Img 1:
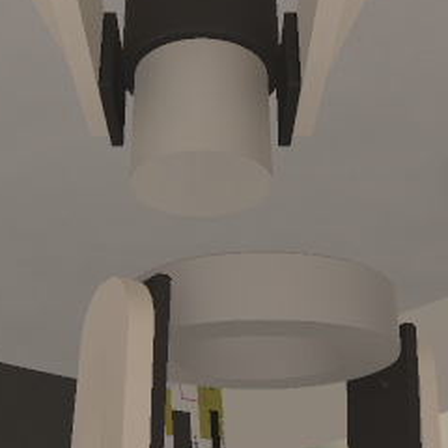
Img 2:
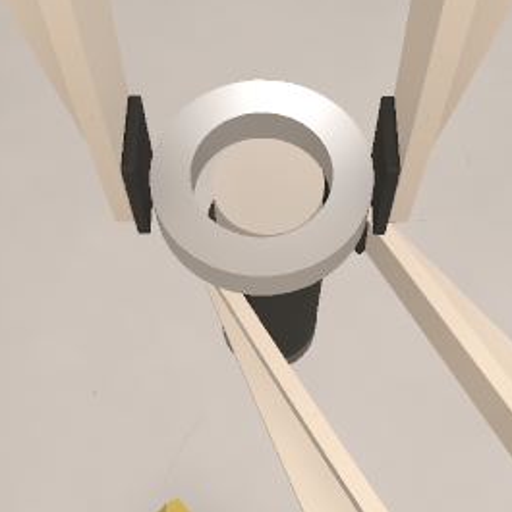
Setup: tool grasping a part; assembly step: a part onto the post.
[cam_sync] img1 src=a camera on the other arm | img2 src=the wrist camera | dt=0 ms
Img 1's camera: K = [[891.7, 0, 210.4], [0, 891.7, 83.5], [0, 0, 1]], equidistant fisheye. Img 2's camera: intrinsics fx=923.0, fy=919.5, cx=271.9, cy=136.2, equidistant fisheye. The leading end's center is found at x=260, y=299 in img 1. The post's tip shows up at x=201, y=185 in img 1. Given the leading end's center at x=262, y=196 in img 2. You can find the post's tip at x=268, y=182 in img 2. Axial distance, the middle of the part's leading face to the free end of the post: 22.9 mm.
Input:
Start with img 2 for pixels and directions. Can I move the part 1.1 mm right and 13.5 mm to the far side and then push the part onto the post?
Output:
No. Swing the part's back end 3° to the near side, pivoting on its leading end. Then make that move, and slide it straight on.
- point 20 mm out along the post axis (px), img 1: x=201, y=308
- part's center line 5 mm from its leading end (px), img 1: x=260, y=335
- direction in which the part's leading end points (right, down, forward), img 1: [0.02, -0.85, 0.53]
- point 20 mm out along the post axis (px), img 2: x=267, y=133
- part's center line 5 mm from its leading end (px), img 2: x=261, y=182
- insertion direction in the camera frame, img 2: [0.00, 0.48, 0.88]
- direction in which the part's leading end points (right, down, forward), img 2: [0.00, 0.52, 0.86]
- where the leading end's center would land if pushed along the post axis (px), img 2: x=263, y=246
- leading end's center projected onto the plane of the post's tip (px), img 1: x=254, y=149
